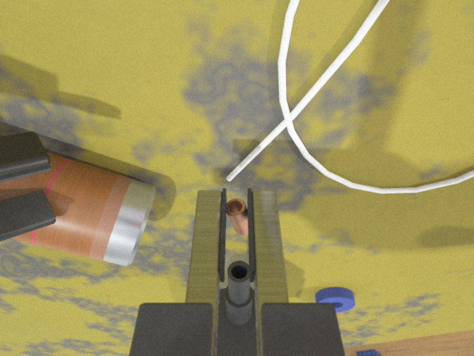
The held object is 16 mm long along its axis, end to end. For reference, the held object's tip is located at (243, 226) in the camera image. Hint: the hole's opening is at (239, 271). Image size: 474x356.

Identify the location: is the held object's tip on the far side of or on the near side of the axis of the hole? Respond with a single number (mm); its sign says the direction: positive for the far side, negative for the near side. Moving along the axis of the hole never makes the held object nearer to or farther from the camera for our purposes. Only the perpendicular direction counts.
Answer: 0.7
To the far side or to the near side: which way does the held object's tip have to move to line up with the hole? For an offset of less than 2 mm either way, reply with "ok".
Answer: ok
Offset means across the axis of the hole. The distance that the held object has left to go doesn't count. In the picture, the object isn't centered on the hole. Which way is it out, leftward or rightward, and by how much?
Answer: Rightward, 1.4 mm
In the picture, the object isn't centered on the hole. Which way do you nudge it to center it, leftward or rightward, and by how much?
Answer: Leftward, 1.4 mm
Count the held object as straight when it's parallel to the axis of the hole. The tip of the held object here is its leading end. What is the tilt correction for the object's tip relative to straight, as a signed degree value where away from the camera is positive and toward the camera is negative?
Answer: -7.0°
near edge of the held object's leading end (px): (243, 234)
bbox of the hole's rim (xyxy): [231, 263, 247, 278]
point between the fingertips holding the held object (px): (236, 195)
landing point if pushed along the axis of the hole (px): (242, 270)
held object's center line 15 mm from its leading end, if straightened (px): (243, 203)
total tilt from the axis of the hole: 13.7°
